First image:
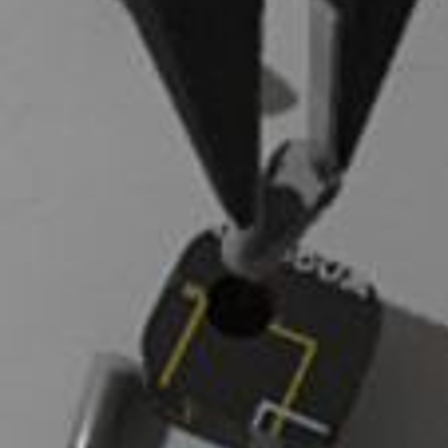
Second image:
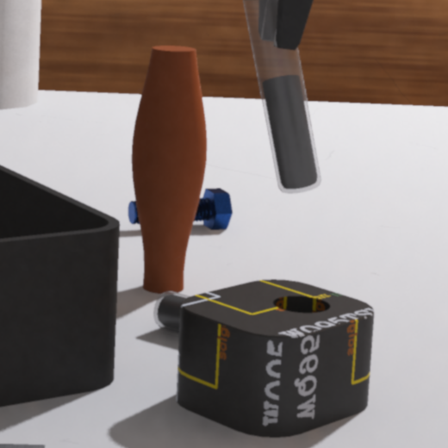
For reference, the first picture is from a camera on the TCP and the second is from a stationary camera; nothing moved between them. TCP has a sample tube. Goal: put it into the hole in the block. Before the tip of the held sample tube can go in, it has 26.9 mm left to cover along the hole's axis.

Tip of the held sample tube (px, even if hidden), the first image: (251, 250)
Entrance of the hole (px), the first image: (241, 305)
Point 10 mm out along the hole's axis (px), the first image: (242, 283)
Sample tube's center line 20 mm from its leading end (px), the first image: (272, 219)
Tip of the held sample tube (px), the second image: (300, 187)
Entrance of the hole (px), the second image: (301, 304)
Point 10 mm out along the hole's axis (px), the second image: (304, 261)
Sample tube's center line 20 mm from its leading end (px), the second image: (284, 100)
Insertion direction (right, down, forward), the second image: [-0.05, 0.98, 0.18]
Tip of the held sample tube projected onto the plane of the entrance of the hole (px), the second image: (293, 304)
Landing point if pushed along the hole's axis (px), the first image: (247, 313)

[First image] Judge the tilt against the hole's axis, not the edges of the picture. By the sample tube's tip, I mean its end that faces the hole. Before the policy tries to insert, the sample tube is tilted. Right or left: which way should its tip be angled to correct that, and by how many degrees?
Right, 8 degrees

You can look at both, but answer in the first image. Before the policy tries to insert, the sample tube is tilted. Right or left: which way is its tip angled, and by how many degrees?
Left, 8 degrees

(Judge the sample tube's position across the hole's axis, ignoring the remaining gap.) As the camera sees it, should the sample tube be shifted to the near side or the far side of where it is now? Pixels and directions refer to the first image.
the far side

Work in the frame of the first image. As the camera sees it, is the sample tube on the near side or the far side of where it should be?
the near side

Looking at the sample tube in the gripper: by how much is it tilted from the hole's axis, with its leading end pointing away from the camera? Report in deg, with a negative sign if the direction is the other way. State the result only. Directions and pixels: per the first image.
12

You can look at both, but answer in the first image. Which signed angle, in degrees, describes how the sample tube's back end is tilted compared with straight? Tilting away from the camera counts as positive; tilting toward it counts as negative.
-12°

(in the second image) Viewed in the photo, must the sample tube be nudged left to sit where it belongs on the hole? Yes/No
No

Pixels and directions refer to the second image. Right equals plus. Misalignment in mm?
-1.9 mm
